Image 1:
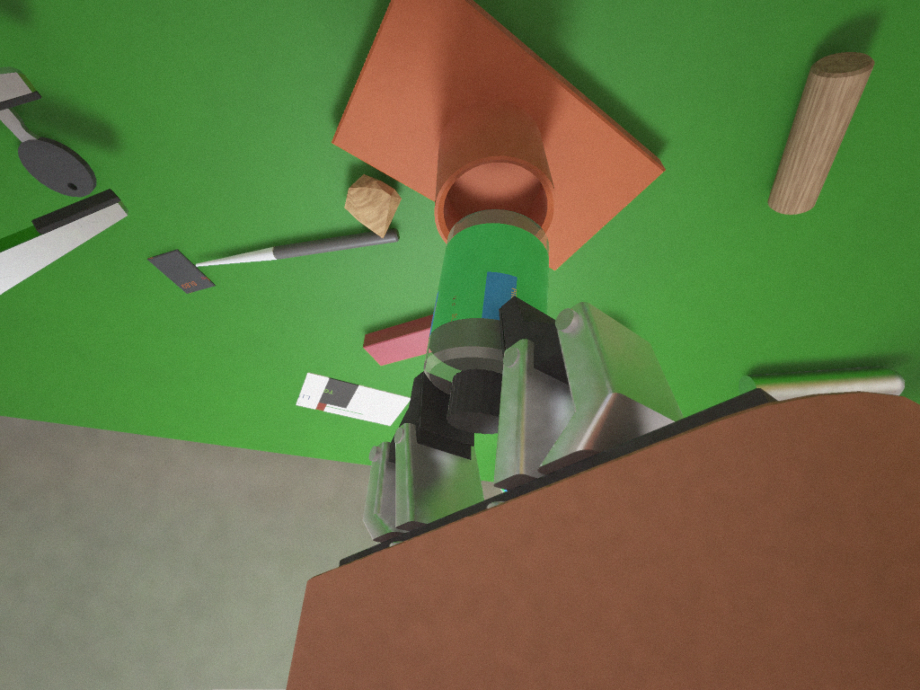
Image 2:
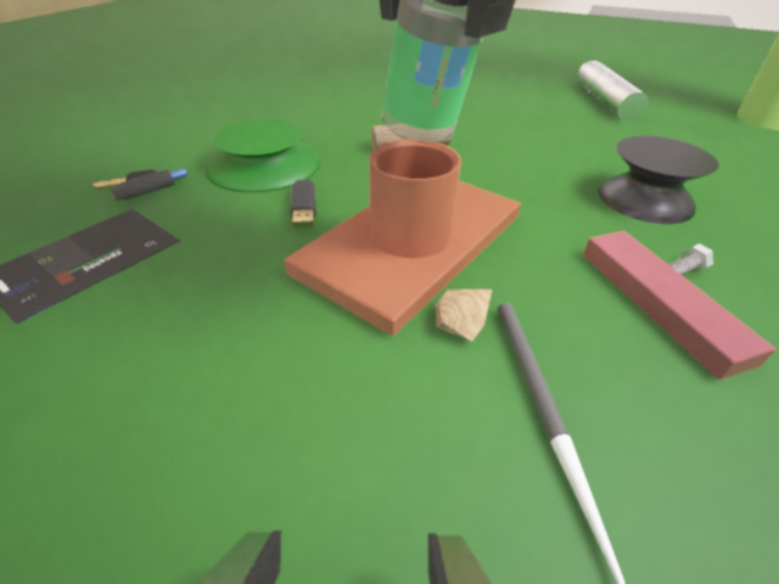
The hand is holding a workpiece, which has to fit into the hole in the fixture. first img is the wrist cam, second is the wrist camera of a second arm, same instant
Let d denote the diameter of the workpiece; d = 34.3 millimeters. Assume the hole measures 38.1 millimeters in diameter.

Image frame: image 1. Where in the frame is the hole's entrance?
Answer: (495, 215)

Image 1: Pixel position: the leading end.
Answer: (497, 244)

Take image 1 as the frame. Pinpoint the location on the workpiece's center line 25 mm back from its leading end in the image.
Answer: (491, 304)

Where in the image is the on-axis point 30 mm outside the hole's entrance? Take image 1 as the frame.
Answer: (500, 270)

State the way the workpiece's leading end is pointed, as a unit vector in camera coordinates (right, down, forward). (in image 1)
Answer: [0.13, -0.87, 0.48]

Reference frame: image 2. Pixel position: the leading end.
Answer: (417, 124)

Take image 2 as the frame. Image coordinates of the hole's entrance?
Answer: (414, 158)

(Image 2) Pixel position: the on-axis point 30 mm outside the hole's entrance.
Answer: (418, 94)

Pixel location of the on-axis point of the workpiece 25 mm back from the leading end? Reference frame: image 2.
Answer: (429, 69)

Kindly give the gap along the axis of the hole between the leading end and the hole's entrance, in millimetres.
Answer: 16.5

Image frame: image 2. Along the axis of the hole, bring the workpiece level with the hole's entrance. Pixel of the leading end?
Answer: (415, 158)

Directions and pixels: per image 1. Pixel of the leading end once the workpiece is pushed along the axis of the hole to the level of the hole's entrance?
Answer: (495, 215)

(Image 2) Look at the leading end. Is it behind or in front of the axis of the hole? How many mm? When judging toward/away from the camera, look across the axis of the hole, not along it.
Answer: 0.0 mm

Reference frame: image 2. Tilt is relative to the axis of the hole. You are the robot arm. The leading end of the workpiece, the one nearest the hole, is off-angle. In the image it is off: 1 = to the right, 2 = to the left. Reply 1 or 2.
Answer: 2

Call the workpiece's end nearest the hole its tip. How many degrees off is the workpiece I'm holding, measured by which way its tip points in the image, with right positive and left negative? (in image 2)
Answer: -9°

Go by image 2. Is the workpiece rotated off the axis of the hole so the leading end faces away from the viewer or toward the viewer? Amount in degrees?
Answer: 7° away

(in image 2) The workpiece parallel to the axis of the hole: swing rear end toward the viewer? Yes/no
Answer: no
